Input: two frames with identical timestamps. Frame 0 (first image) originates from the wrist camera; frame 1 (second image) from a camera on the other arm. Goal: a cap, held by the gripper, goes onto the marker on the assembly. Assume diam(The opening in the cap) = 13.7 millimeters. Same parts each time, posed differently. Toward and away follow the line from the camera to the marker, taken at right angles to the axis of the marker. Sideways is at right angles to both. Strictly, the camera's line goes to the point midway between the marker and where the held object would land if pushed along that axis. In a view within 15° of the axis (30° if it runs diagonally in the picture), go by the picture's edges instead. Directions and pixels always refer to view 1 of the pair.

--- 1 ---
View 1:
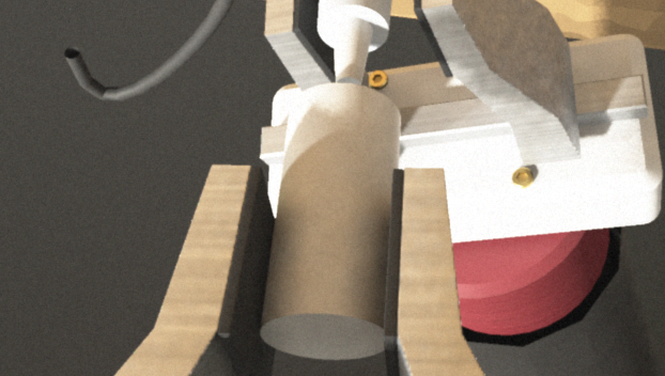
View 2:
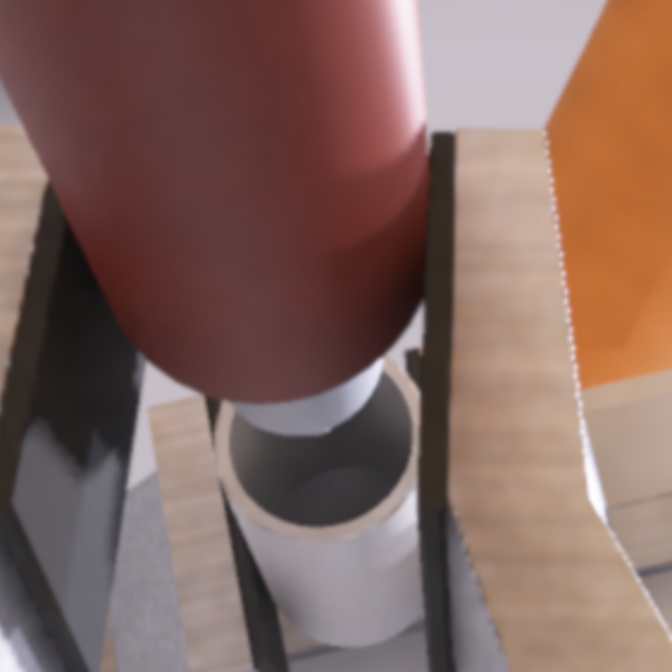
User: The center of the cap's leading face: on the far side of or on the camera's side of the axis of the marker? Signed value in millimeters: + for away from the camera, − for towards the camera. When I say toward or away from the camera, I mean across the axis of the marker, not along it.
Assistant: 0.0
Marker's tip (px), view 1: (348, 84)

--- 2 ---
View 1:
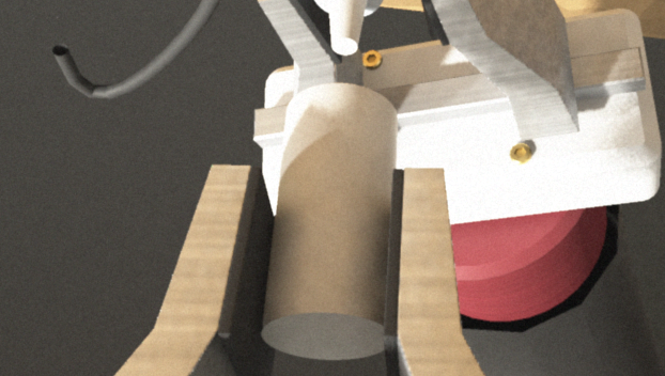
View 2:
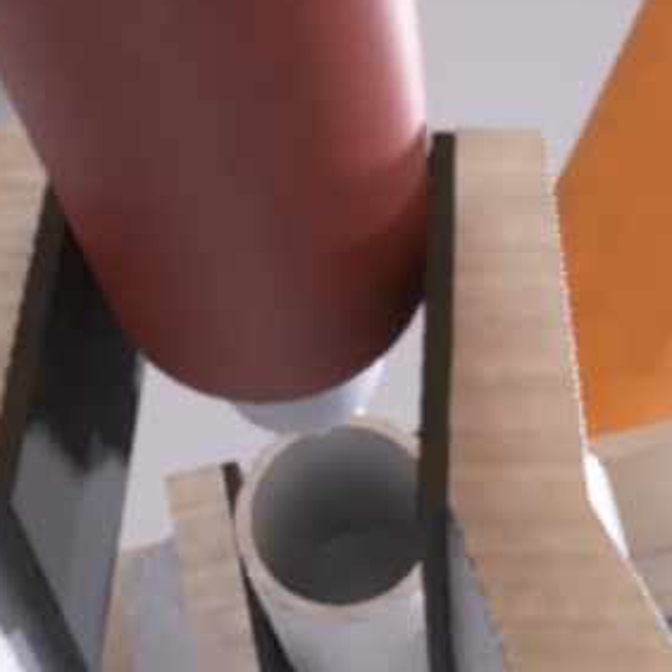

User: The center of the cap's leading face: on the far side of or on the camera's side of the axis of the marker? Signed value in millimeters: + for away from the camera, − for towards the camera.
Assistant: 5.1
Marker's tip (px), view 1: (344, 46)

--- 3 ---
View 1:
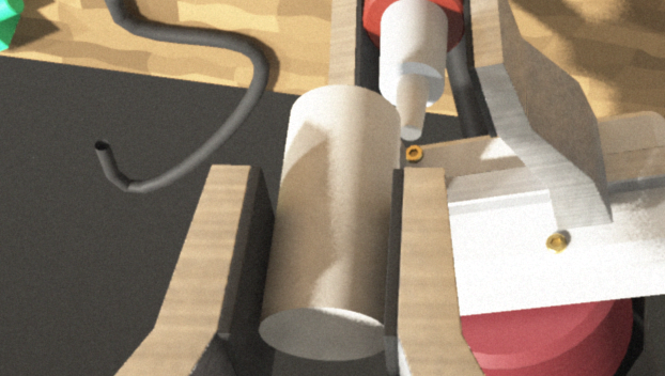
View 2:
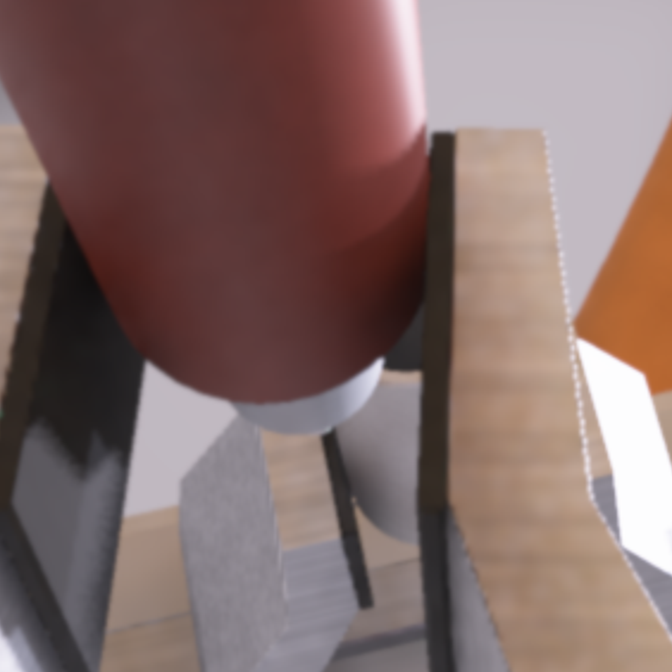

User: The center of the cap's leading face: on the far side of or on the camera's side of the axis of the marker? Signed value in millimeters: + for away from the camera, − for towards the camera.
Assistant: -9.5
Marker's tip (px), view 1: (410, 132)

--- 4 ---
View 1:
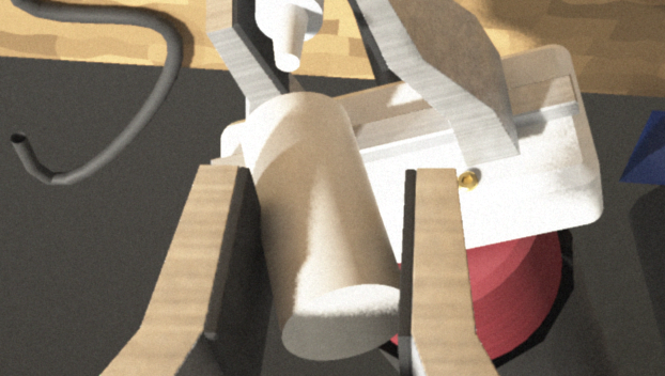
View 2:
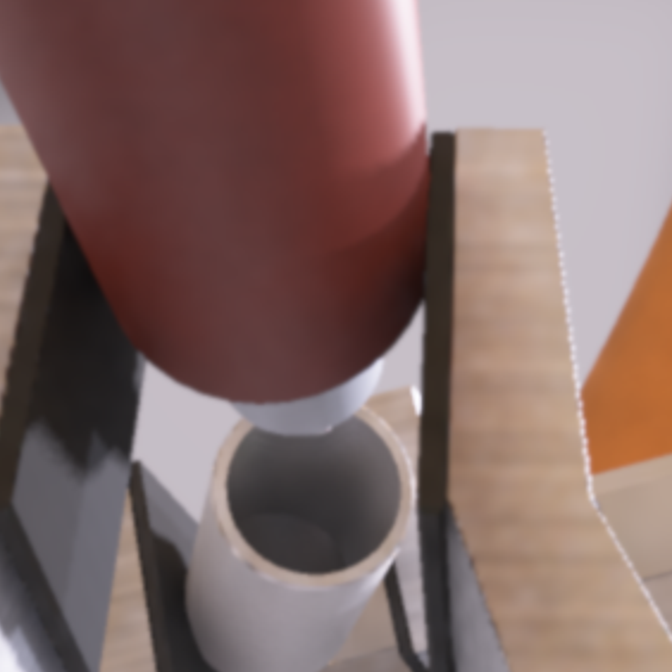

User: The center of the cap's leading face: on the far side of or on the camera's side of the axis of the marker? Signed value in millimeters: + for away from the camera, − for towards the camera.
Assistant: 0.8
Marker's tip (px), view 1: (287, 62)

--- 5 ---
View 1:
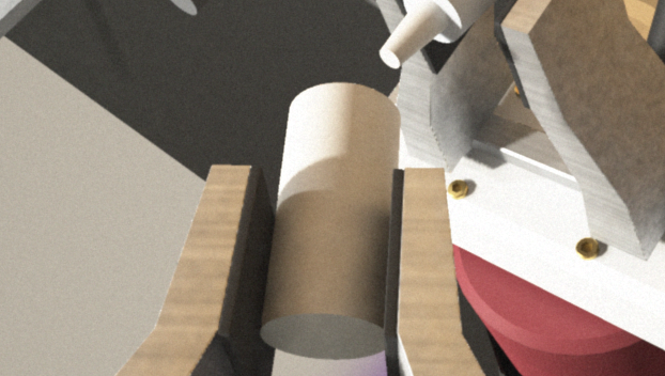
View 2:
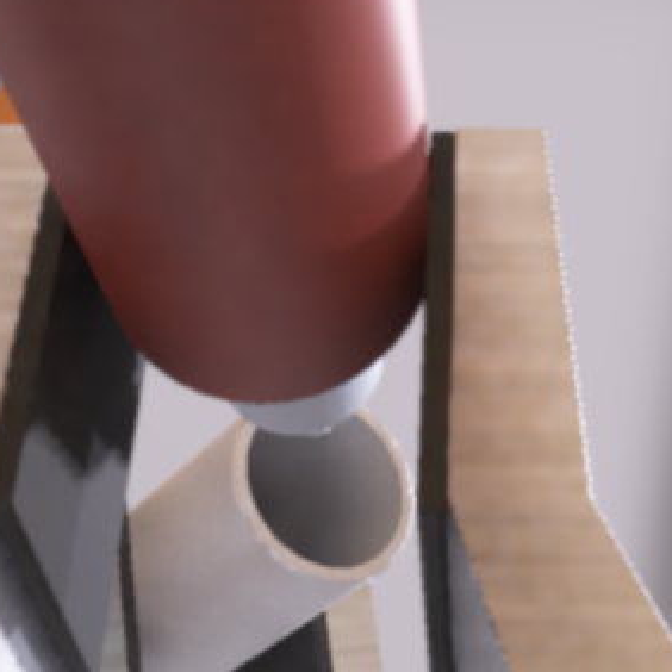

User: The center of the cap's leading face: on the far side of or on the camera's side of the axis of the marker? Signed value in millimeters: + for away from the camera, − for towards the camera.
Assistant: 1.3
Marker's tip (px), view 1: (389, 58)

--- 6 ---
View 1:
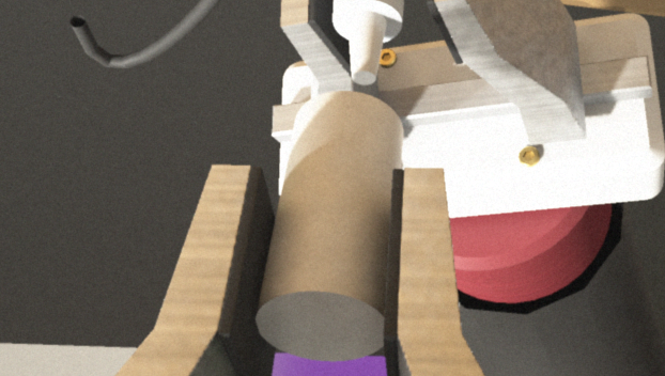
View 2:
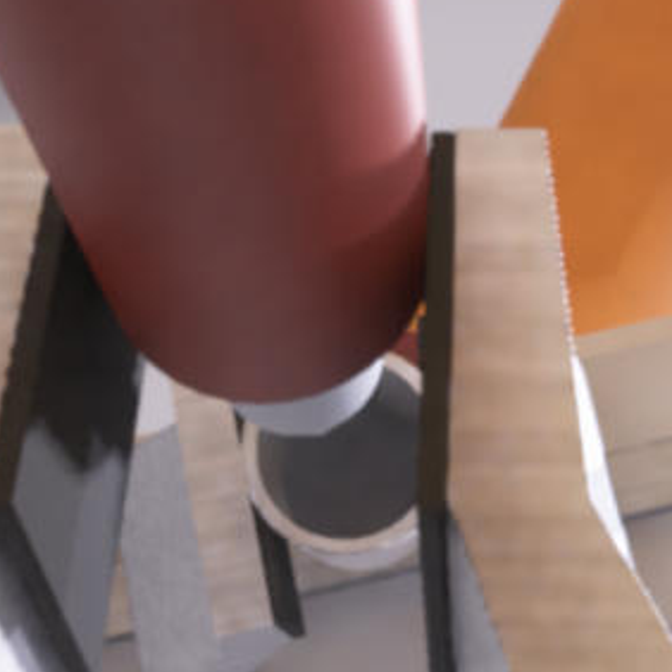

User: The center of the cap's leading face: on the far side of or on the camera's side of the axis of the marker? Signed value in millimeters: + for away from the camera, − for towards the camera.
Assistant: 0.2
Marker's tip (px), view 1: (363, 78)
